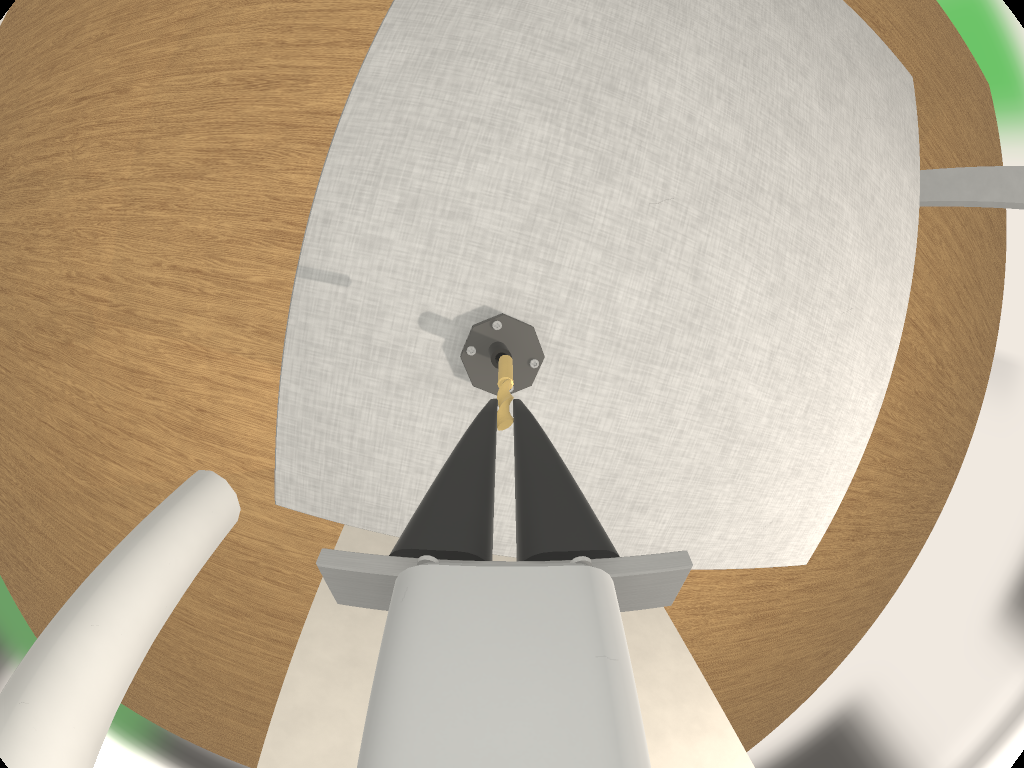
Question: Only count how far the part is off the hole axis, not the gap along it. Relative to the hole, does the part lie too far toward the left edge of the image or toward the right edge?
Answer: It lies too far toward the left edge.
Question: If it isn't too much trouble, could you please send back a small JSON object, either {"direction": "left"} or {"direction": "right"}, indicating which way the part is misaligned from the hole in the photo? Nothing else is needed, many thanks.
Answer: {"direction": "left"}
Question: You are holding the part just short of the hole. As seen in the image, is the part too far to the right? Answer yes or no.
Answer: No
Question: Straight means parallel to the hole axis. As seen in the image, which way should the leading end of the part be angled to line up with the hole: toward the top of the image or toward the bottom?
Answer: bottom
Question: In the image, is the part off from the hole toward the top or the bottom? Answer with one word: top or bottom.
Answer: top
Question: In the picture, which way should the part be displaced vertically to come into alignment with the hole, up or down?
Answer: Down
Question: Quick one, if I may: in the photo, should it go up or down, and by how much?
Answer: Down, 7 mm
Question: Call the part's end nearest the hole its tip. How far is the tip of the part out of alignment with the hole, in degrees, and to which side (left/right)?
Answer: 6 degrees, right
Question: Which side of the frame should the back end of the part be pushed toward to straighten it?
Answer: Right
